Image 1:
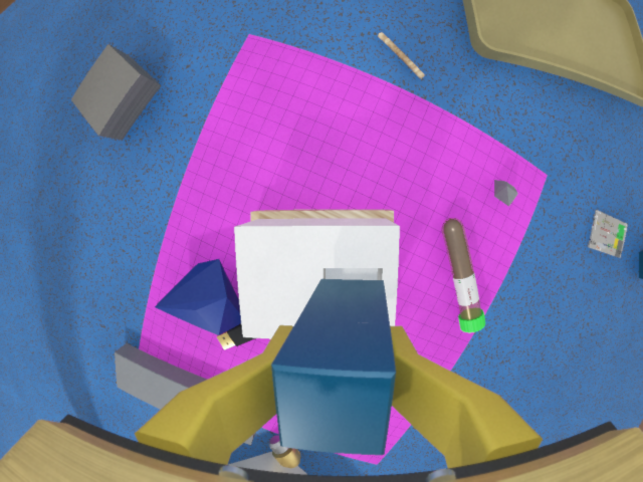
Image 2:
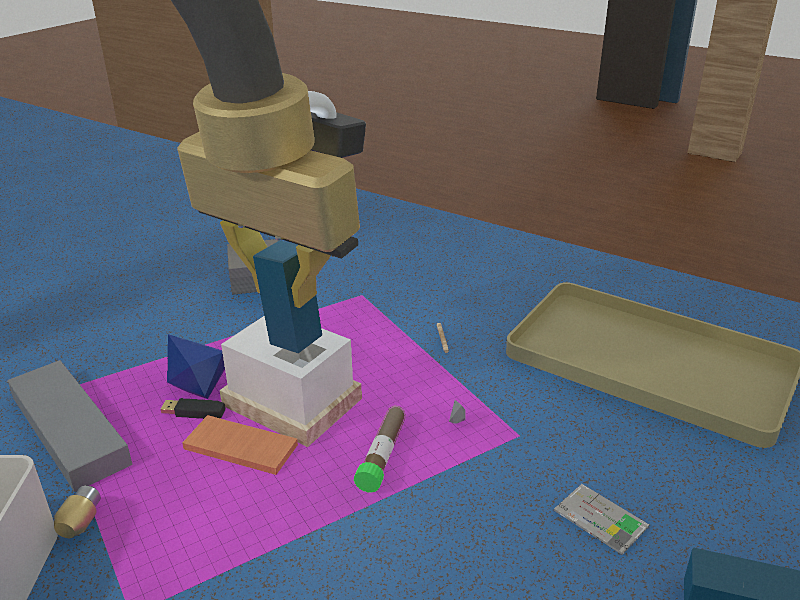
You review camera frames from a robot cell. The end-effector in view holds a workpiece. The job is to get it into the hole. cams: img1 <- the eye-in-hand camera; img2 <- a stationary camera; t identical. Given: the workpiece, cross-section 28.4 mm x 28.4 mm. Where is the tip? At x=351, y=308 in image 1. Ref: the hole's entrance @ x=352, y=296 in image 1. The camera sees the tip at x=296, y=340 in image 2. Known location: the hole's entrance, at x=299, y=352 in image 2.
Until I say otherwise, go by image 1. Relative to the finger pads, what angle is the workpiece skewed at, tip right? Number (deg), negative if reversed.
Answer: 5.2

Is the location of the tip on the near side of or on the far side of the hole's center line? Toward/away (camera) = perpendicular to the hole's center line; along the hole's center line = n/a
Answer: far side

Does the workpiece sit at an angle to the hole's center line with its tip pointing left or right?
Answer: right

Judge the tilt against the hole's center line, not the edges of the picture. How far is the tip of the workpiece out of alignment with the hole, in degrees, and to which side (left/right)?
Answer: 5.2 degrees, right

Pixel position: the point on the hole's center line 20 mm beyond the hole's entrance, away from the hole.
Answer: x=354, y=311

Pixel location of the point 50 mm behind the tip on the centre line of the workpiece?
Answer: x=341, y=365

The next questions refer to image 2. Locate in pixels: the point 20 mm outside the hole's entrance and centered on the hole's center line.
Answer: x=297, y=330

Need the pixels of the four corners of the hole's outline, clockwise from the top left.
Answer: x=272, y=355, x=297, y=337, x=326, y=349, x=302, y=368

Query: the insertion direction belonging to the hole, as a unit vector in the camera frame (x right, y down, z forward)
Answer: [0.00, 0.86, 0.52]

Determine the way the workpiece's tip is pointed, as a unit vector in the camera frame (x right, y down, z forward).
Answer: [0.08, 0.88, 0.47]

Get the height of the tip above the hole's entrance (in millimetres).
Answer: 11.5 mm

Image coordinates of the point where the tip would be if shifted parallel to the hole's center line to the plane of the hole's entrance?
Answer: x=297, y=353

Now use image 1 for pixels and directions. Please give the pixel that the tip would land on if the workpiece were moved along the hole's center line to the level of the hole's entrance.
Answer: x=351, y=299
